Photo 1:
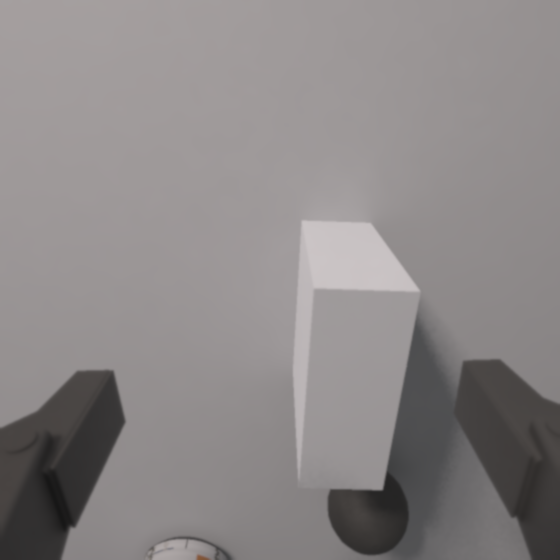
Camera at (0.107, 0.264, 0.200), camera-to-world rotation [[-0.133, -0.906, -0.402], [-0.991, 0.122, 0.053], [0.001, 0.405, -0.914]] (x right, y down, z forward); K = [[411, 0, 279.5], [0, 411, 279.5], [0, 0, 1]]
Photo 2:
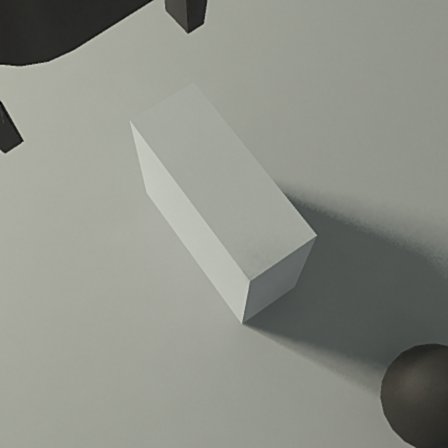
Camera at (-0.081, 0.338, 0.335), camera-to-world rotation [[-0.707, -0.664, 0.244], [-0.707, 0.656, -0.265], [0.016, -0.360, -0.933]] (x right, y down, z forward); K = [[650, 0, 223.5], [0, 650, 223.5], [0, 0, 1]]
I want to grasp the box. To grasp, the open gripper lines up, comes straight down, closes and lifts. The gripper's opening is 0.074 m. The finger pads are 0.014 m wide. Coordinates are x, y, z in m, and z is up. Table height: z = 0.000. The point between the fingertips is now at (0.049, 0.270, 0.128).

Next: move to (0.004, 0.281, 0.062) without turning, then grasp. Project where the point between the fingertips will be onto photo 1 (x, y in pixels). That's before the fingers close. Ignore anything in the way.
(272, 375)

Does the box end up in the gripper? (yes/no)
no
